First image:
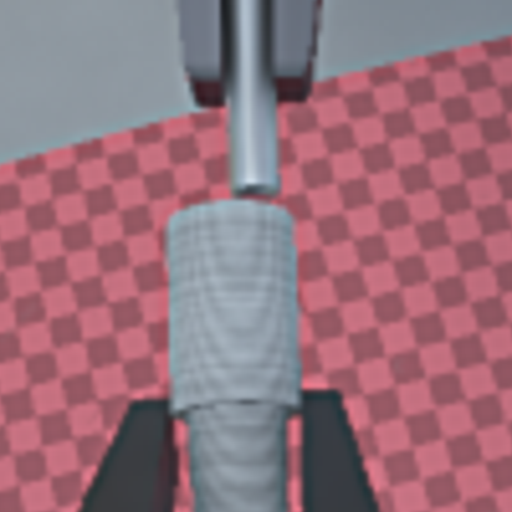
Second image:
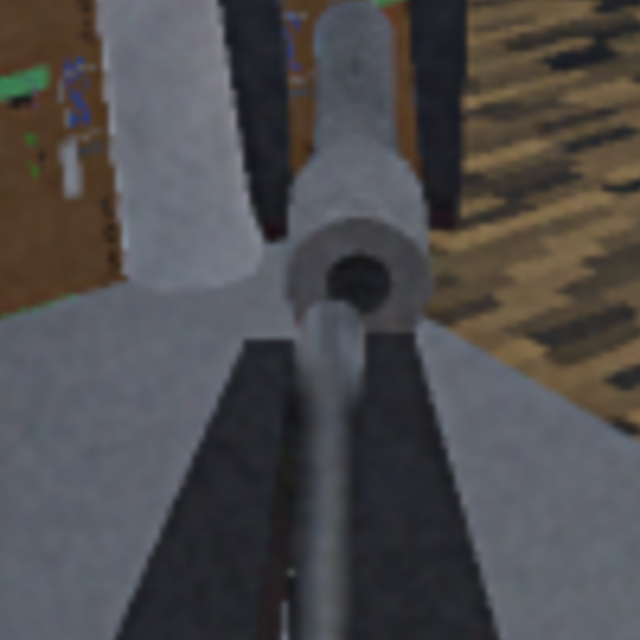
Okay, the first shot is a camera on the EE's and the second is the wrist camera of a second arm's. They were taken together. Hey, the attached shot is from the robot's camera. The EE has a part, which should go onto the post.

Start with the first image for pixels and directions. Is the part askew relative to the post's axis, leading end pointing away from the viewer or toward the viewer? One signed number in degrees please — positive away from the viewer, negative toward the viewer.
0.0
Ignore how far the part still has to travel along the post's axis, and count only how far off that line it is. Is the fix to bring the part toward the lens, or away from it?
Away from the lens, 2.1 mm.
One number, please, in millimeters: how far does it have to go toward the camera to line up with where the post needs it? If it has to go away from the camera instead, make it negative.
-2.1 mm
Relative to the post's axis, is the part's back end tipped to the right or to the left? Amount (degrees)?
0.0°
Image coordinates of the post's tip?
x=255, y=200
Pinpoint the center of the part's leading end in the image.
x=230, y=220
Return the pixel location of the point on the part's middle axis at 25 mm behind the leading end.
x=239, y=470
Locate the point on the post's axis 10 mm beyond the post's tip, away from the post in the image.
x=258, y=295
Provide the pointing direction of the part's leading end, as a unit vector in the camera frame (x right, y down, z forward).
[-0.05, -0.98, 0.20]
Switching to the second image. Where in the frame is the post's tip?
x=331, y=325
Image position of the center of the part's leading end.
x=358, y=285
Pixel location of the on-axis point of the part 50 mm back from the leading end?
x=355, y=112
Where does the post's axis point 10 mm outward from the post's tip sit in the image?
x=332, y=280
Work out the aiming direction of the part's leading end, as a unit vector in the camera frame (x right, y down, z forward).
[0.08, 0.42, -0.90]
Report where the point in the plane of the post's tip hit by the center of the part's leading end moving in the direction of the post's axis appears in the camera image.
x=358, y=297
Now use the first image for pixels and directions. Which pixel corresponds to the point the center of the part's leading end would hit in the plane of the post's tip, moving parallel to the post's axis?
x=229, y=193
